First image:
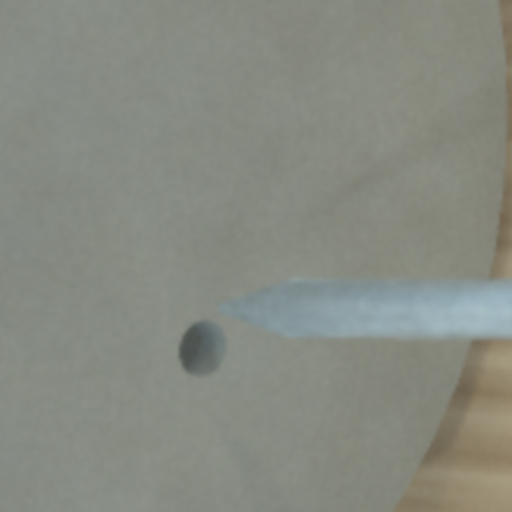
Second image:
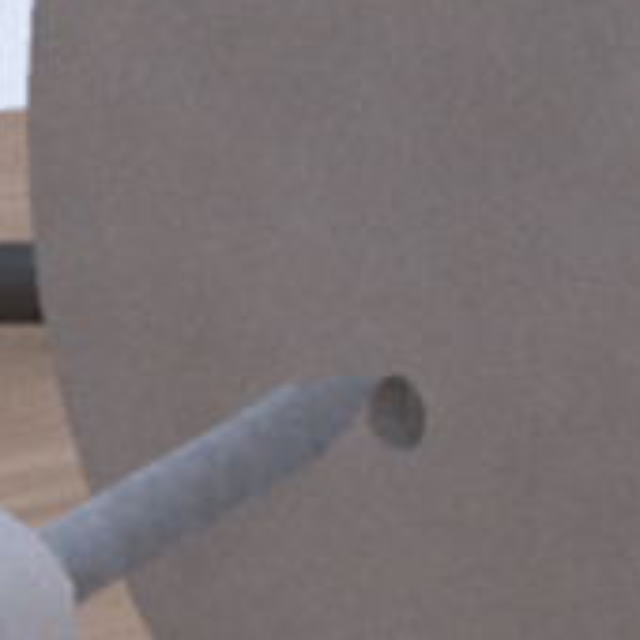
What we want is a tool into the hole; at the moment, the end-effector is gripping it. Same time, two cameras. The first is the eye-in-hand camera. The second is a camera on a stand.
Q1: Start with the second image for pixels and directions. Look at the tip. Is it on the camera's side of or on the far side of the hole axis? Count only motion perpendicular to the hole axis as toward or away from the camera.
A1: Camera's side

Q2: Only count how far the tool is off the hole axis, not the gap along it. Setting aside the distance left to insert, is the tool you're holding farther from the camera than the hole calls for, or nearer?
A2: Nearer

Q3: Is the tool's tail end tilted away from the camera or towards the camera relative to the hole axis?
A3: Towards

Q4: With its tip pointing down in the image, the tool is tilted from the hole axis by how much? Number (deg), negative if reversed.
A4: -14
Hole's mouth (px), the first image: [202, 348]
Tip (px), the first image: [220, 308]
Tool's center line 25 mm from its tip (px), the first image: [485, 308]
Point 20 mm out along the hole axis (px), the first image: [365, 383]
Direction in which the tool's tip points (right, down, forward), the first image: [-0.92, 0.01, 0.40]
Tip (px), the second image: [375, 379]
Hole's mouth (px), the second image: [396, 414]
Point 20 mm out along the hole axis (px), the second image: [160, 462]
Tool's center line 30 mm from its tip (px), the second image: [44, 575]
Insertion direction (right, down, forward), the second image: [0.68, -0.06, 0.73]
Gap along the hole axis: 6.5 mm
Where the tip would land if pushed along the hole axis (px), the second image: [448, 365]
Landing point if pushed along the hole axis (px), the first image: [170, 299]

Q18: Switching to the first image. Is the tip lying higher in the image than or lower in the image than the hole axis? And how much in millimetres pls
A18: Higher, 3.6 mm

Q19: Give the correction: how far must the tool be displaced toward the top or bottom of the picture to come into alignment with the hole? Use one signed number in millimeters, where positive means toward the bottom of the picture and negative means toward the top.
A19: +3.6 mm
